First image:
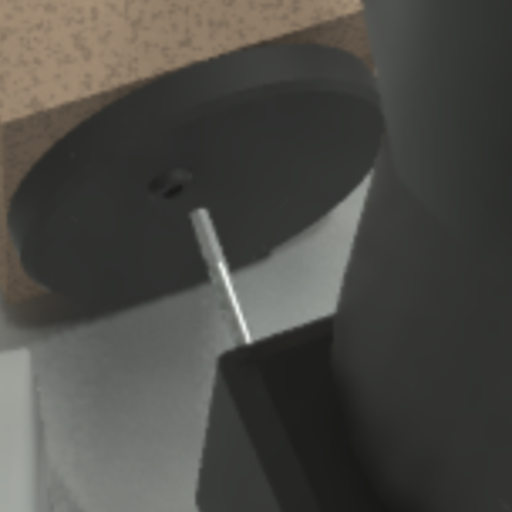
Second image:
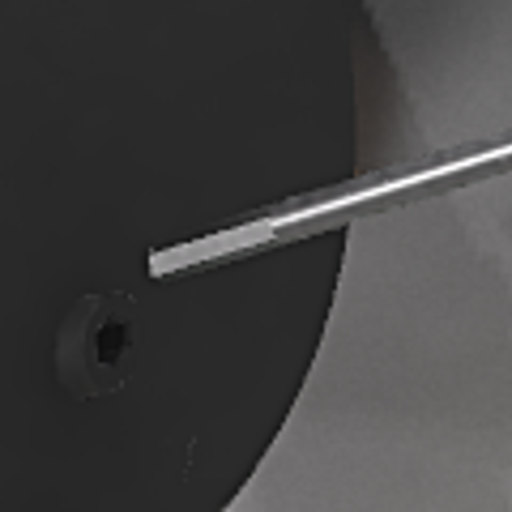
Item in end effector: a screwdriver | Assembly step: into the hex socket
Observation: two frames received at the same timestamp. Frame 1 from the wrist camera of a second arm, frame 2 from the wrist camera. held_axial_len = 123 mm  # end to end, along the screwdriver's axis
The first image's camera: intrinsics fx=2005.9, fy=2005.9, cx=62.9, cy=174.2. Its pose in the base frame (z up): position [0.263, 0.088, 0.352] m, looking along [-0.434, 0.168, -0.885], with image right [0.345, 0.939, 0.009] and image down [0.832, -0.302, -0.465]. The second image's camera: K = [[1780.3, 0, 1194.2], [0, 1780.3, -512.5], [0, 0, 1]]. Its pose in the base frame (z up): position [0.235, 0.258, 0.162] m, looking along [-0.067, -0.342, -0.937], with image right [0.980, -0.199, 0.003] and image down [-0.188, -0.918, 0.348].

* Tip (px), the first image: [196, 210]
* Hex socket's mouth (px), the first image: [173, 192]
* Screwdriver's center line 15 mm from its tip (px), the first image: [226, 292]
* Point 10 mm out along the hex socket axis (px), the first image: [195, 242]
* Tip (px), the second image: [156, 262]
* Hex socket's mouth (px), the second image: [114, 341]
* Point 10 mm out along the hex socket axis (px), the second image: [229, 322]
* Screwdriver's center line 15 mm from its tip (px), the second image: [340, 204]
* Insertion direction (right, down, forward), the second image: [-0.98, 0.19, 0.07]
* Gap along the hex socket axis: 2 mm
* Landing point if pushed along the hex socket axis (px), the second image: [128, 267]
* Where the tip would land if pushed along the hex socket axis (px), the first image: [190, 198]
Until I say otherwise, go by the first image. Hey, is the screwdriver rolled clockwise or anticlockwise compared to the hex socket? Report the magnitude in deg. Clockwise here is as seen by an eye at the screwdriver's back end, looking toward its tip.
Can't tell exactly from this view: probably between 14° clockwise and 17° anticlockwise. I'd look again from closer, or from another side.
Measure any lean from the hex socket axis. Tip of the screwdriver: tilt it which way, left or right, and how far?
4° to the left
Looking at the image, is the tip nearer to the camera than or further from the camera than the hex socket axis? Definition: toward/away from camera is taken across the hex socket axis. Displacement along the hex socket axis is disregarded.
Further
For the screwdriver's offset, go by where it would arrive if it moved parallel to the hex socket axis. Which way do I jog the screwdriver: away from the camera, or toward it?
toward
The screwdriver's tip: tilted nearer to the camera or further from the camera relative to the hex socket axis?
Nearer
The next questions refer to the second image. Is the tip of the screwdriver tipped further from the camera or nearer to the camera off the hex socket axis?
Nearer
